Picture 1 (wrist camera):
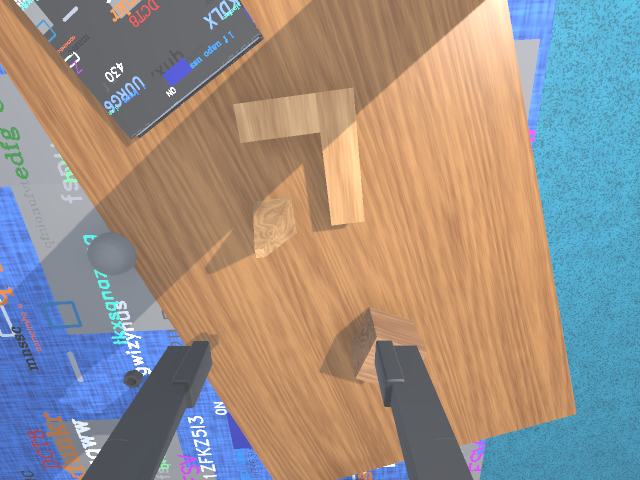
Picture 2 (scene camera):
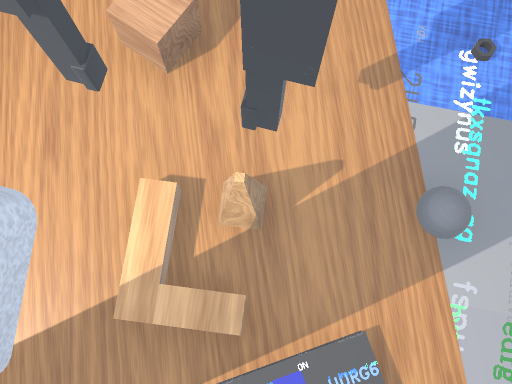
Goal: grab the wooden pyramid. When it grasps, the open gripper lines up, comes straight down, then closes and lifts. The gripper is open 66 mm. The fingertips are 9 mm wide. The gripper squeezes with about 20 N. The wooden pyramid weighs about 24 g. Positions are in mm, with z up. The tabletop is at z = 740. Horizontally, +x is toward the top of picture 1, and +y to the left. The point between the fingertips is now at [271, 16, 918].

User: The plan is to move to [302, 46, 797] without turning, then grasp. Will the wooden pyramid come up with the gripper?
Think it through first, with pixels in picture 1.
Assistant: Open fingertips: [215, 203] and [308, 203]
Their height above the table: 57 mm
Way in: clear.
Between the pads: nothing. They close 15 mm to the side of it.
Answer: No
